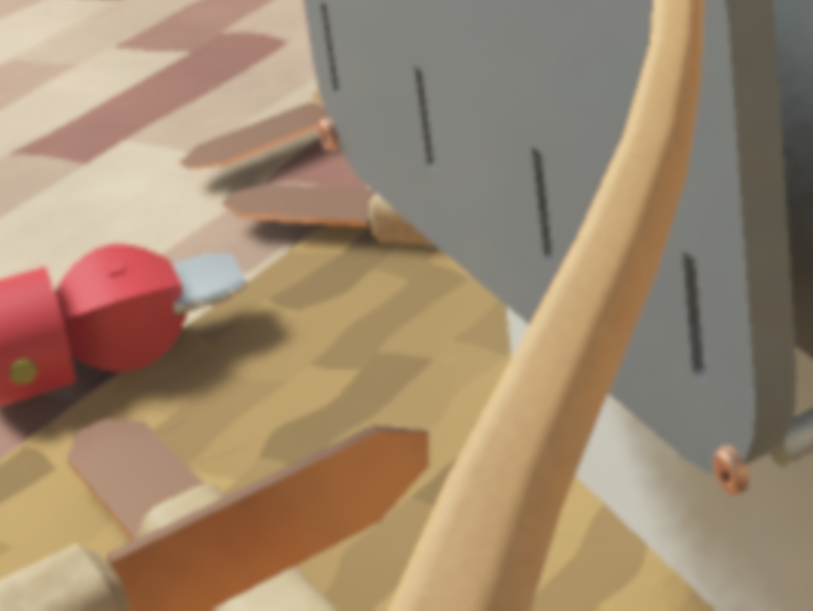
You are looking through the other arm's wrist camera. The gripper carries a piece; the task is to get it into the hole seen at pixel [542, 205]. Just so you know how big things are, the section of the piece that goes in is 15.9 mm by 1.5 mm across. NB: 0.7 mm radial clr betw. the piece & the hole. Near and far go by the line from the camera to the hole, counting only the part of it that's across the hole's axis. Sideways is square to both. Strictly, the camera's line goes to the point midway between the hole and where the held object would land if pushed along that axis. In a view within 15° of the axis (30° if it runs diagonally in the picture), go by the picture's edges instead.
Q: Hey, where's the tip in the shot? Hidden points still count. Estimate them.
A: (428, 448)
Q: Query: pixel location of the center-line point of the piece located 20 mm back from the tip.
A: (295, 514)
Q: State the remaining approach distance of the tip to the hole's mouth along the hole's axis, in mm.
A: 21.1 mm
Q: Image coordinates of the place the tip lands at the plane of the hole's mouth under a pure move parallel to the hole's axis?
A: (561, 389)
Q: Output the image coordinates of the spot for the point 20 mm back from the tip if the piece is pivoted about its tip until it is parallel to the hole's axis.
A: (288, 509)
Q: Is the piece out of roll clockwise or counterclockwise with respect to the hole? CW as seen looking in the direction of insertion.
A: Clockwise
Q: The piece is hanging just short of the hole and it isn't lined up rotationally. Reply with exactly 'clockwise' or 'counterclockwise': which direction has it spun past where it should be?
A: clockwise
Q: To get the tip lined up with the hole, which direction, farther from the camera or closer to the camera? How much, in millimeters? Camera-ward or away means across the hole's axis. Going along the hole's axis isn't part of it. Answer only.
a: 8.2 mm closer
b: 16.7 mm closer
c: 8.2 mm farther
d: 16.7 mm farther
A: b
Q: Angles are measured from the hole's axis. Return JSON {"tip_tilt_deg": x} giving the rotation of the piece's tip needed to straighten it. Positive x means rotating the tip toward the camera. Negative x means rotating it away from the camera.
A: {"tip_tilt_deg": 7}
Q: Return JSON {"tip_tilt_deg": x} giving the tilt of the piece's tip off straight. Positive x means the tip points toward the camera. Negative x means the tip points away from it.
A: {"tip_tilt_deg": -7}
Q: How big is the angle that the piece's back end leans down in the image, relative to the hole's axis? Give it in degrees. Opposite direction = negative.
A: +2
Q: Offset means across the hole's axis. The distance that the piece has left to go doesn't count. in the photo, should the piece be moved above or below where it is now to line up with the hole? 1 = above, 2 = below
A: 1
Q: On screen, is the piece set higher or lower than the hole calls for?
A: lower
